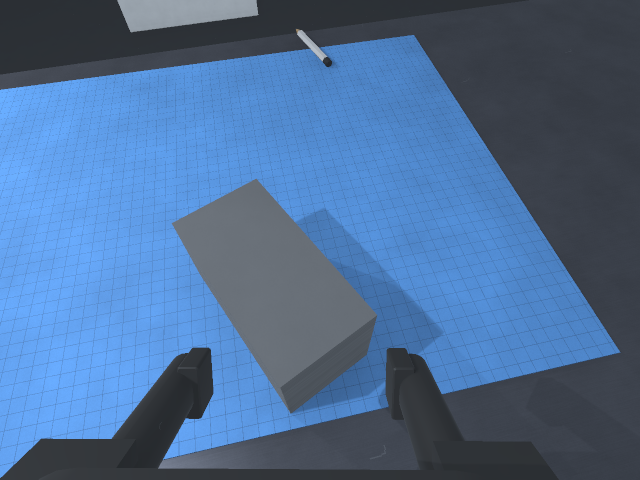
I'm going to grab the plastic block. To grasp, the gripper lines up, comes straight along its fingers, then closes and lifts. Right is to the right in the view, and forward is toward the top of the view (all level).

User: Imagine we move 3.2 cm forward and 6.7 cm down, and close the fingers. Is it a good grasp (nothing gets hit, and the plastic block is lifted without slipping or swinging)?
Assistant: No.
